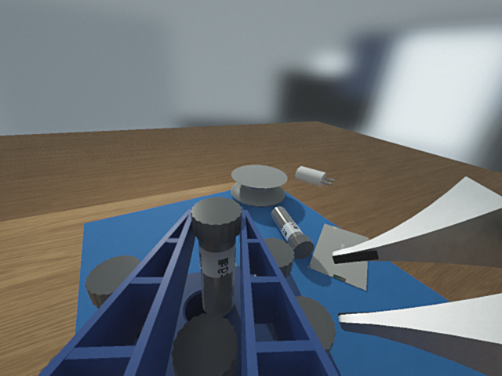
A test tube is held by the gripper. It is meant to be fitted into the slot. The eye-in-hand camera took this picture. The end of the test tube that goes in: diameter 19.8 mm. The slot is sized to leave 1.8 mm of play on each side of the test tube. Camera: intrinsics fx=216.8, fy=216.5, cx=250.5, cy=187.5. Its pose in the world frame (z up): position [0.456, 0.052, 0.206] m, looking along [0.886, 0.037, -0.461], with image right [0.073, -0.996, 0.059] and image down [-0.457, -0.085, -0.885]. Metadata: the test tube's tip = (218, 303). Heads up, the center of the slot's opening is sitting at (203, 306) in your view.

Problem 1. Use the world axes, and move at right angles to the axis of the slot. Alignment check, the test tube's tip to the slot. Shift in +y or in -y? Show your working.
Move right ≈ -9.2 mm, along [0.27, -0.96, 0.00]
Move away from the camera ≈ -0.2 mm, along [0.96, 0.27, 0.00]
y: -9.2 × -0.96 + -0.2 × 0.27 = 8.8 mm
Final answer: +y

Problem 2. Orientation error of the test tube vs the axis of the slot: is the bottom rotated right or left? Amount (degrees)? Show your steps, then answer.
Bottom at (218, 303)
50 mm back along its center line: (217, 243)
If it were straight, that would be at (217, 243)
The difference has a component of 0.0 px left
At about 1.9 px/mm, that's 0.0 / 1.9 = 0.0 mm
Its top leans asin(0.0 / 50) = 0° that way
Final answer: 0°

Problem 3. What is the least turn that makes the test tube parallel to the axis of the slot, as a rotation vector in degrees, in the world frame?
[0, 0, 0]

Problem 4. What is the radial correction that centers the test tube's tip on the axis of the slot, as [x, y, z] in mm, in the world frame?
[-2.6, 8.8, 0.0]

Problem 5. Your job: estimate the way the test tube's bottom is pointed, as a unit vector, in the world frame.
[0.00, 0.00, -1.00]

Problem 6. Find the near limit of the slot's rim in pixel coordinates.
(204, 325)

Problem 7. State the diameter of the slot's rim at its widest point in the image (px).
39 px

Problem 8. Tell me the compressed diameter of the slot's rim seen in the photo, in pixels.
33 px

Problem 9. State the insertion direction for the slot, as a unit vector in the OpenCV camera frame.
[-0.06, 0.89, 0.46]

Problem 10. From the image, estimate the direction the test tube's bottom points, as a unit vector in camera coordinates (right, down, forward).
[-0.06, 0.89, 0.46]

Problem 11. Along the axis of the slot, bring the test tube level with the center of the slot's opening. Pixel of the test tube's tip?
(218, 304)
